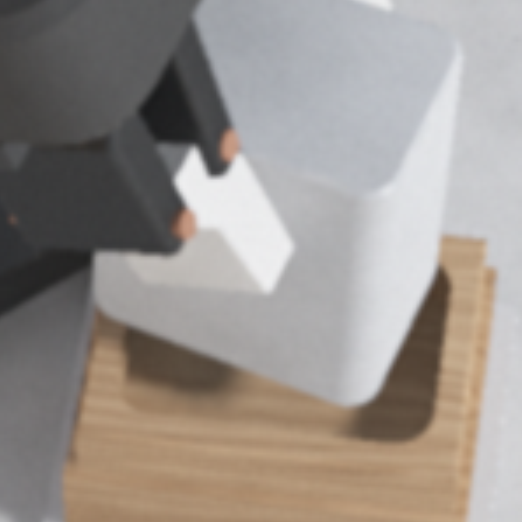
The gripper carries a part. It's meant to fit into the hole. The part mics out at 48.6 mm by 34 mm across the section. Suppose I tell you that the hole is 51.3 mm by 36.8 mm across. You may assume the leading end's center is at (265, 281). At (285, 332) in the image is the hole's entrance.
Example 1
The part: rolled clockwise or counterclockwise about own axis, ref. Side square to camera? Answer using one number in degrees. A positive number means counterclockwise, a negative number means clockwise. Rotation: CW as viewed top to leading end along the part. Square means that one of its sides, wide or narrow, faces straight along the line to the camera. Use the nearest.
-20
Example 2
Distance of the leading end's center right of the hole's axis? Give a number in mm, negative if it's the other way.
-3
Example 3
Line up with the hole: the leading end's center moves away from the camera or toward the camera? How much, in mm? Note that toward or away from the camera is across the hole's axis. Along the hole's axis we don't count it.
Toward, 5 mm
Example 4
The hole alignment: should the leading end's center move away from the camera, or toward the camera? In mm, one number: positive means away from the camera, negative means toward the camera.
-5
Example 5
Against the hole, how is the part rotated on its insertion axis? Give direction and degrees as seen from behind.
Clockwise 15°
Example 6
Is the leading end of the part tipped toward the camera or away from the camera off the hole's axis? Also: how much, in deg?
Away, 1 degree
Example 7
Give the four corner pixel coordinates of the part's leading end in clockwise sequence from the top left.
(173, 156), (437, 255), (362, 411), (91, 307)
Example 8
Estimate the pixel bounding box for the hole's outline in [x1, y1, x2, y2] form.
[109, 221, 455, 448]
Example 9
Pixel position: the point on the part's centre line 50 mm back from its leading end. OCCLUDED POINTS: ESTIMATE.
(278, 100)
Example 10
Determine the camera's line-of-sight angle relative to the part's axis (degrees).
33 degrees
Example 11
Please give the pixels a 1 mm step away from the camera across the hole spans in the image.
5.2
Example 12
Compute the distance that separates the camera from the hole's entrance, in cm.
68.6 cm
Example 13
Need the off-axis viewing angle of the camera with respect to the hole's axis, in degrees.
33 degrees
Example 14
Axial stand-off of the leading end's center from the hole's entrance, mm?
7 mm
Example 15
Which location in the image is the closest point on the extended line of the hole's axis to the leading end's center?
(286, 307)
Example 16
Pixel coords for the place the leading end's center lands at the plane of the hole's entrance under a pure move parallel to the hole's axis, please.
(265, 307)
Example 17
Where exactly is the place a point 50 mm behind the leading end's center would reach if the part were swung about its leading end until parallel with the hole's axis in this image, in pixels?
(268, 96)
